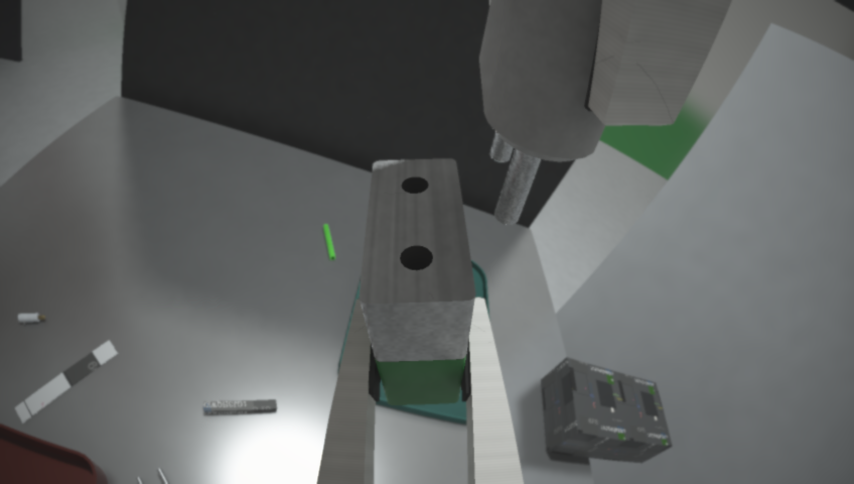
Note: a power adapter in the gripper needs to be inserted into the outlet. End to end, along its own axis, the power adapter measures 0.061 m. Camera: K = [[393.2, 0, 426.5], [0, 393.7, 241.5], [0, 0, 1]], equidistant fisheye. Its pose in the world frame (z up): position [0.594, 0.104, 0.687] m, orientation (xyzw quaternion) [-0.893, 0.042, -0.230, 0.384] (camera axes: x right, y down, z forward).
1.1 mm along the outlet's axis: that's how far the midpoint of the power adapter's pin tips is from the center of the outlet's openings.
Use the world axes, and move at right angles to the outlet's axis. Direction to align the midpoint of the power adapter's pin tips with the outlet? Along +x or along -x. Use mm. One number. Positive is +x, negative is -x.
-16.7
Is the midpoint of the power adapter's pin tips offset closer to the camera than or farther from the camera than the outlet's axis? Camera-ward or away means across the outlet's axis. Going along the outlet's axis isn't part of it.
Farther
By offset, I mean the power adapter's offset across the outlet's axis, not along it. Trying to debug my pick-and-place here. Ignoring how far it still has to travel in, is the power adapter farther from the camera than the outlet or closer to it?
Farther
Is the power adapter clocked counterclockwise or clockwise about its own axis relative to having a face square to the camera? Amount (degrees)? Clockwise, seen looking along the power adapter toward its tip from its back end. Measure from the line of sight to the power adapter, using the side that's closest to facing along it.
14° counterclockwise
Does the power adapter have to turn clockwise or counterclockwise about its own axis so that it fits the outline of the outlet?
Counterclockwise
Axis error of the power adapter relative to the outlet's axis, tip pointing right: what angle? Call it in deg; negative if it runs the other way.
-8
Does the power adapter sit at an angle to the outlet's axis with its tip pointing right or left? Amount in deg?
8° left
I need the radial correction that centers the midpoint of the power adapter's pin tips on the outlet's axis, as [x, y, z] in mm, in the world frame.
[-16.7, -3.6, -7.3]
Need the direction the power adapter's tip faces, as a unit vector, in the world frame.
[0.28, 0.04, -0.96]
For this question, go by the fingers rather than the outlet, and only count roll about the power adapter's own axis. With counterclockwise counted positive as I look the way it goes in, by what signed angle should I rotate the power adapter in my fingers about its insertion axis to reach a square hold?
12°
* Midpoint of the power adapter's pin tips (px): (502, 185)
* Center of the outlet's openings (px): (415, 217)
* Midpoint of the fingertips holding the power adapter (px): (558, 48)
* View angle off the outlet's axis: 47°
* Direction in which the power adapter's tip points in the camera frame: [-0.12, 0.68, 0.73]
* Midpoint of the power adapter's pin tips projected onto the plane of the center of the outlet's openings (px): (501, 189)
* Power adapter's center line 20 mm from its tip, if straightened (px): (514, 91)
